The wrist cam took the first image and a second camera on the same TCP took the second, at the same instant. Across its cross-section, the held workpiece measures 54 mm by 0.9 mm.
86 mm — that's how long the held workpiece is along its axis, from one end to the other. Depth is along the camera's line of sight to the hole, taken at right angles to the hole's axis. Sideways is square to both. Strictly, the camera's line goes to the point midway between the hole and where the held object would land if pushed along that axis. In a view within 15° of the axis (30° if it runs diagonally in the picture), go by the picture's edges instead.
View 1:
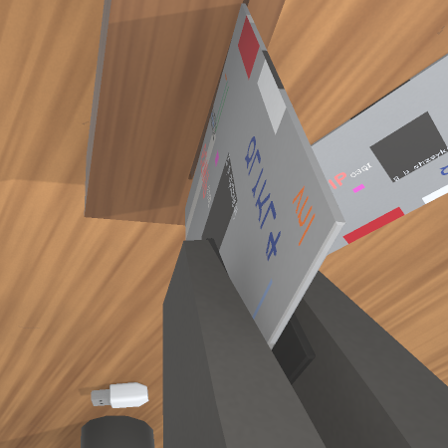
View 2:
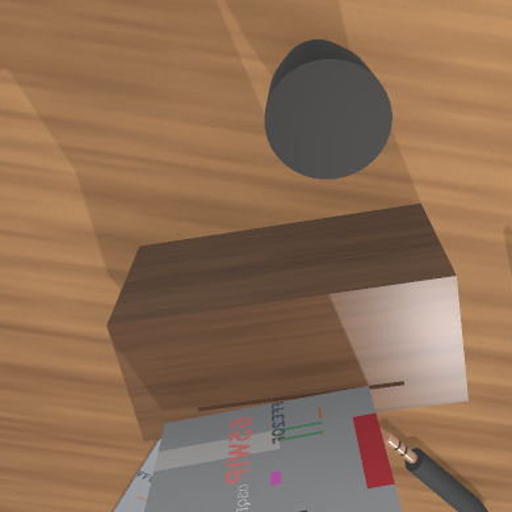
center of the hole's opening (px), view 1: [219, 86]
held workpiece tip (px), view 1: [210, 122]
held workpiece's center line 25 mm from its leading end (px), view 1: [216, 168]
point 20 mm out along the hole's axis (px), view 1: [235, 123]
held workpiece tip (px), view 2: [266, 405]
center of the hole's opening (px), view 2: [299, 396]
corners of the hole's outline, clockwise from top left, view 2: [201, 407], [400, 381], [400, 385], [202, 411]
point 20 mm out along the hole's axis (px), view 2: [302, 463]
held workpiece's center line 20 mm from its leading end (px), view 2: [266, 464]
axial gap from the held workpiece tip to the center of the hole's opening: 0.14 cm
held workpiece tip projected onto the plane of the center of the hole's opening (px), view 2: [266, 401]
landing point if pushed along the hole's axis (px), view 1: [209, 119]
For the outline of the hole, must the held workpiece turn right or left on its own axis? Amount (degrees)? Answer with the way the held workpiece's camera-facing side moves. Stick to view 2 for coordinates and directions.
2 deg right
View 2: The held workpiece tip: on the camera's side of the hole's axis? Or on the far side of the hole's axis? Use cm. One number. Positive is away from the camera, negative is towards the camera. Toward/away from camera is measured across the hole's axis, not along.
0.16
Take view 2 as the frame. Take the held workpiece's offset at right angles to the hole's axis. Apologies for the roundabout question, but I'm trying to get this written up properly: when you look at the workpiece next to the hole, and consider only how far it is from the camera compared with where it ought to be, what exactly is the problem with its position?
It's too far from the camera
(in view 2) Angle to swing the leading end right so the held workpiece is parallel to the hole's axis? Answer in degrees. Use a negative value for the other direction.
1
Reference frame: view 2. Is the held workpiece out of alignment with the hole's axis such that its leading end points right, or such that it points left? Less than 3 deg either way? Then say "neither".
neither
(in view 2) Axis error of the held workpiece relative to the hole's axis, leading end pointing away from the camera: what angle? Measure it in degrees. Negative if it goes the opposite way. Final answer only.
8
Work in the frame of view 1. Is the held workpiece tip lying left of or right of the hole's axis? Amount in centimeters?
0.50 cm left
